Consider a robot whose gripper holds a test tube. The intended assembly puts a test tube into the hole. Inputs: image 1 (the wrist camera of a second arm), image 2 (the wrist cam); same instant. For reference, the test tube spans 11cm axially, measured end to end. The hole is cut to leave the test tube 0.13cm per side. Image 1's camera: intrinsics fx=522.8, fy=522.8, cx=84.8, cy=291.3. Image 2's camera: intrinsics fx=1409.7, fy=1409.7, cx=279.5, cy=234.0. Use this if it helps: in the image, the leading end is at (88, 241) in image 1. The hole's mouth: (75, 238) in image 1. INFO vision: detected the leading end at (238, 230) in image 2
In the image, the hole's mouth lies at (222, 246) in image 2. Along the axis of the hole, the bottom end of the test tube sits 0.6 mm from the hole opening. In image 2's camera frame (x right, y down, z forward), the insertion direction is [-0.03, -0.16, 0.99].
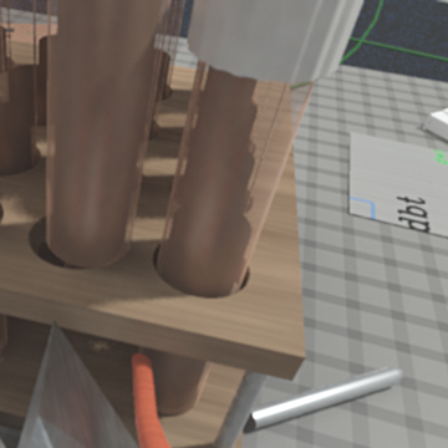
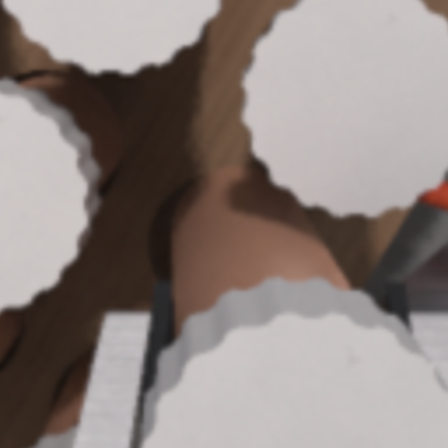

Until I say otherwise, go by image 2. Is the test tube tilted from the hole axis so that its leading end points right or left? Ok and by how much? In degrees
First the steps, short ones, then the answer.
Leading end at (238, 230)
50 mm back along its center line: (258, 302)
If it were straight, that would be at (238, 298)
The difference has a component of 20.4 px right
At about 8.61 px/mm, that's 20.4 / 8.61 = 2.4 mm
Its back end leans asin(2.4 / 50) = 3° that way, so its leading end points left
=> left, 3°
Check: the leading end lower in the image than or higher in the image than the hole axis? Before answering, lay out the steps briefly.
Leading end at (238, 230), hole at (222, 246)
Gap along the axis ≈ 0.6 mm
Pushed straight in, it lands at (238, 229)
Its miss has a component of 16.5 px up in the image
Scale that way ≈ 6.51 px/mm
Offset = 16.5 / 6.51 = 2.5 mm
=> higher
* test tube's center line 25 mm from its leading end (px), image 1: (96, 148)
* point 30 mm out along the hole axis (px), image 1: (81, 120)
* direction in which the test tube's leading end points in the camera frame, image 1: [-0.06, 0.68, 0.73]
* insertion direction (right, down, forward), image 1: [-0.06, 0.71, 0.70]
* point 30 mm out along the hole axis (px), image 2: (220, 285)
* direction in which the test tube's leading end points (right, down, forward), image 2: [-0.08, -0.17, 0.98]
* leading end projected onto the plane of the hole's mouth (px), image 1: (88, 242)
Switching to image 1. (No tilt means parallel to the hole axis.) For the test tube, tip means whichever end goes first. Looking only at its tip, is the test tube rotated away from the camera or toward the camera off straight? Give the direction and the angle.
Away from the camera, 3°
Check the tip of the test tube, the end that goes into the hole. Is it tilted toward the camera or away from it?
Away from it
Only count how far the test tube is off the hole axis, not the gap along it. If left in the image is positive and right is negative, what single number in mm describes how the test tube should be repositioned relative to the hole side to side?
+3.2 mm
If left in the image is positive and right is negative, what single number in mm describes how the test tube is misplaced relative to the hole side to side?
-3.2 mm
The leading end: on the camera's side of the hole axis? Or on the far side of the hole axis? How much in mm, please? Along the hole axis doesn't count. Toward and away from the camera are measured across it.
camera's side, 1.5 mm
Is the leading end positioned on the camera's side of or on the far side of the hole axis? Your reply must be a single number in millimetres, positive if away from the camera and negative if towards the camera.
-1.5
